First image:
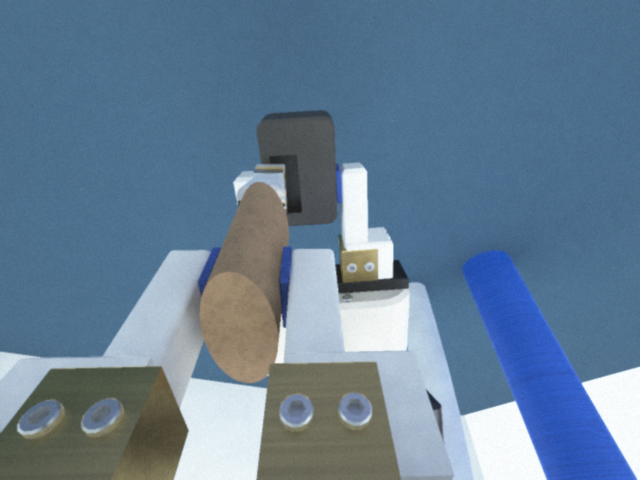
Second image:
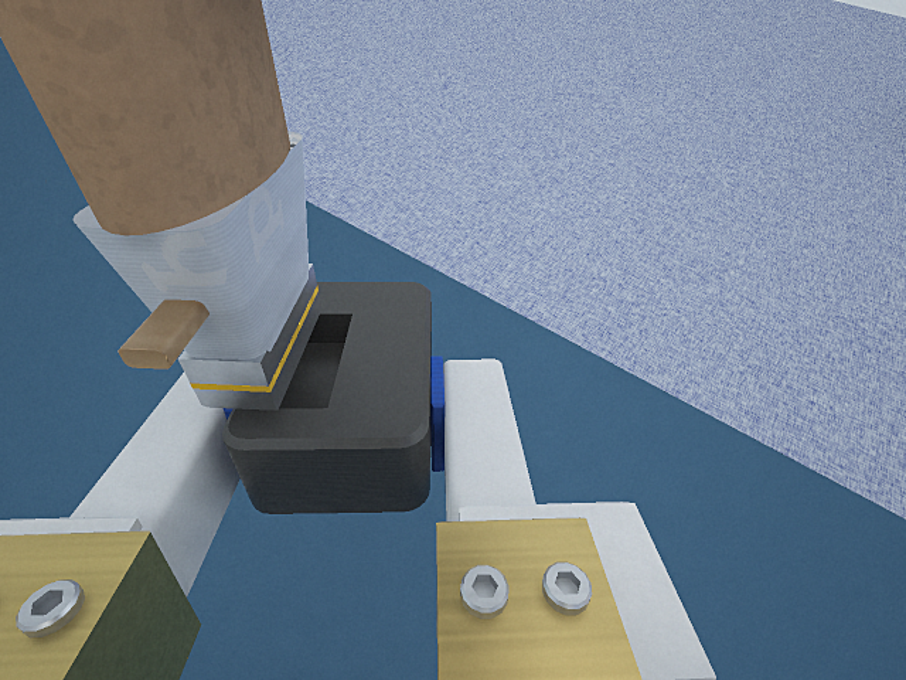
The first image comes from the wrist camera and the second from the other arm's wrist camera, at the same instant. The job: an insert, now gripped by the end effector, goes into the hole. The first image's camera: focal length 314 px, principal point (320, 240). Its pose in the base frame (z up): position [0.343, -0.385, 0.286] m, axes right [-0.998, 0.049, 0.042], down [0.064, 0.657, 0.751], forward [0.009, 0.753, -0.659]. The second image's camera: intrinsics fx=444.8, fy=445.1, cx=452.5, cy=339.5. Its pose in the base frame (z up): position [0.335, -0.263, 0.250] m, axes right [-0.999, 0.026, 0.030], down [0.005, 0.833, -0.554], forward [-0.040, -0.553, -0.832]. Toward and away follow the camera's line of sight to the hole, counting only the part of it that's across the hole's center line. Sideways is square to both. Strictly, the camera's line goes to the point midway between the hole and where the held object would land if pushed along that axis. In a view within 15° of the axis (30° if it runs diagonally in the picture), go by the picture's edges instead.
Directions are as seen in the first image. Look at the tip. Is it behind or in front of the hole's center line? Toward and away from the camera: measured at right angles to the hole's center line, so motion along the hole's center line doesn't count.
behind
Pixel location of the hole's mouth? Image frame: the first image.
(286, 185)
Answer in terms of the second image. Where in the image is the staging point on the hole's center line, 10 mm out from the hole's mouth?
(298, 305)
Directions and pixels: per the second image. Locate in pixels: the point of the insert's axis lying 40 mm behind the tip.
(180, 75)
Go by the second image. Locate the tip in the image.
(270, 354)
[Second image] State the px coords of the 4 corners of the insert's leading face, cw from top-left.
(265, 310), (320, 312), (277, 410), (208, 407)
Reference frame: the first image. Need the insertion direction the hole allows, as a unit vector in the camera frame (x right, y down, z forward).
[-0.02, -0.50, 0.87]
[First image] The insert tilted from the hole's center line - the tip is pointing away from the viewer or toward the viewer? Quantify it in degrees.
toward, 3 degrees
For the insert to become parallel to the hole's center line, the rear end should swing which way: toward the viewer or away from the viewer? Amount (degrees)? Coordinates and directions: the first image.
toward, 3 degrees
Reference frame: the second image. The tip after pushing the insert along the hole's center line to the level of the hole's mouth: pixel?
(273, 362)
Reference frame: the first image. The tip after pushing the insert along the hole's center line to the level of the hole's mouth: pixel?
(273, 191)
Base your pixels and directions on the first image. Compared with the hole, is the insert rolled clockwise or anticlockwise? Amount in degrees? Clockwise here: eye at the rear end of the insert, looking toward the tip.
clockwise, 4 degrees
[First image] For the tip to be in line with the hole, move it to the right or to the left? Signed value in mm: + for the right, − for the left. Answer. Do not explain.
4.5
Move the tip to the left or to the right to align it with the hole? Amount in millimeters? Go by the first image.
right, 4.5 mm
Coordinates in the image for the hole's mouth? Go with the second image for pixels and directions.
(309, 355)
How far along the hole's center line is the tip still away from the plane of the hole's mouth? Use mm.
1.8 mm
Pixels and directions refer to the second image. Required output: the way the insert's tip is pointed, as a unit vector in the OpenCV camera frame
[-0.03, 0.76, 0.65]
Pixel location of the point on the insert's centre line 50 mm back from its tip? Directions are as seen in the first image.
(255, 268)
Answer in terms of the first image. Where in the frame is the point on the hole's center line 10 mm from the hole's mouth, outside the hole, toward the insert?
(284, 195)
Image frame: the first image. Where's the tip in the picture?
(273, 192)
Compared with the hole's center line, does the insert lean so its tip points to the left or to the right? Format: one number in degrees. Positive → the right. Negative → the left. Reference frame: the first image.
-1
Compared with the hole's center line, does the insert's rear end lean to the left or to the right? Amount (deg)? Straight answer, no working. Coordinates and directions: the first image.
right, 1 degree
